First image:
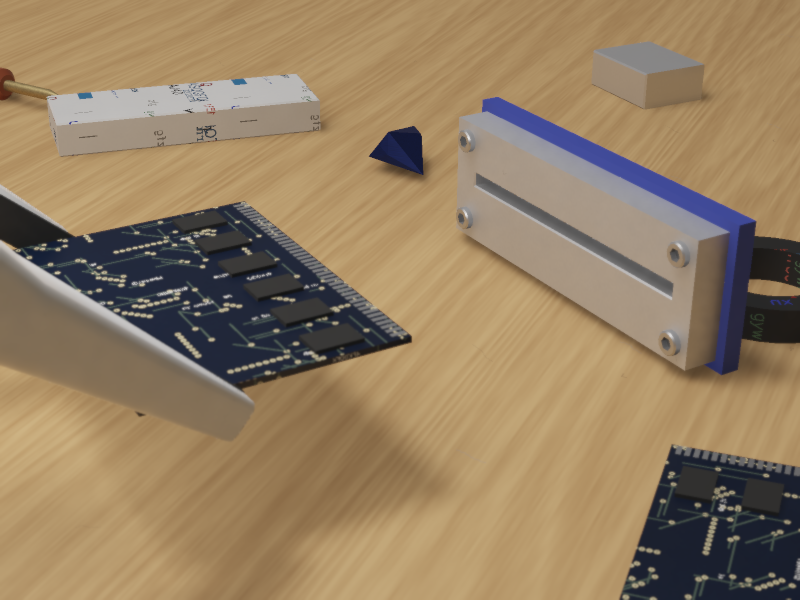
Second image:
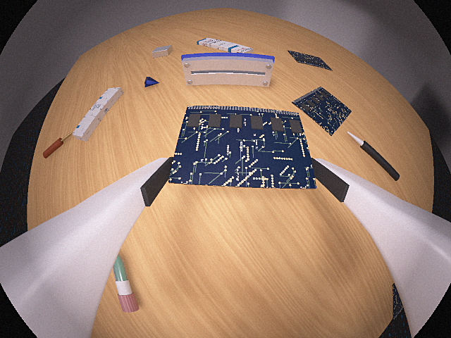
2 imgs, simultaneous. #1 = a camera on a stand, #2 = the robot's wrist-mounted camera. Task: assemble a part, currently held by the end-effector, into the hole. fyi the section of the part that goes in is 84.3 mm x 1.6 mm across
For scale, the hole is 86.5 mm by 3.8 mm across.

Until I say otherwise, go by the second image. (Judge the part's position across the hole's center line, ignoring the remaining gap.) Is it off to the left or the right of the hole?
right
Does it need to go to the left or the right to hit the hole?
left
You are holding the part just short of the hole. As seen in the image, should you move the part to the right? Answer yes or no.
No
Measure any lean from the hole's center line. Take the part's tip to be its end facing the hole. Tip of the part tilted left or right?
Right
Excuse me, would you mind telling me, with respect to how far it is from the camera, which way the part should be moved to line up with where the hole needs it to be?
Farther from the camera
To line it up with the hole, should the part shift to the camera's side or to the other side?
the other side
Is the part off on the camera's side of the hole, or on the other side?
the camera's side
